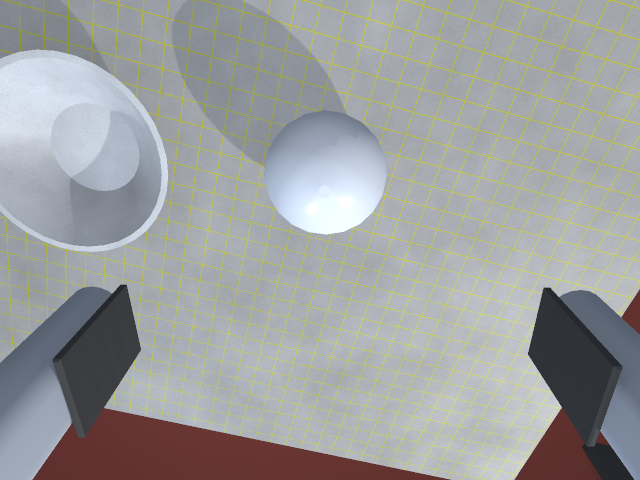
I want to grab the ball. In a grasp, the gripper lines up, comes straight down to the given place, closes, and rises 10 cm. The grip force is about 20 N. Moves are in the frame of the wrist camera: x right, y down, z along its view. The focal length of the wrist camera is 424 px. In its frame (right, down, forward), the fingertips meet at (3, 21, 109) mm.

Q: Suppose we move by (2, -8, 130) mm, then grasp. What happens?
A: The fingers miss it, and close on air.

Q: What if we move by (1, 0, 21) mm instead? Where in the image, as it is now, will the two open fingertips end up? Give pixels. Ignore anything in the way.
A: (166, 305) and (502, 308)

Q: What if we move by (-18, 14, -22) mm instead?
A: (1, 403) and (501, 411)

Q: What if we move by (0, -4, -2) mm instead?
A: (130, 305) and (539, 308)

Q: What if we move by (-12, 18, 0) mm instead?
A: (87, 385) and (486, 390)
